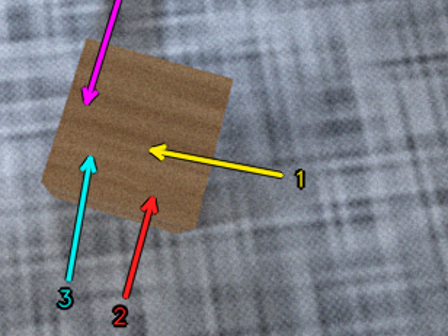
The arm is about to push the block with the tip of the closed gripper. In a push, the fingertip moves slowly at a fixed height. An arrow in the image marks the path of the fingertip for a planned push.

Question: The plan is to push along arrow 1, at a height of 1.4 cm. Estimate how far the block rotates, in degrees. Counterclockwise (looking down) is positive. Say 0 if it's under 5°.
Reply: 0
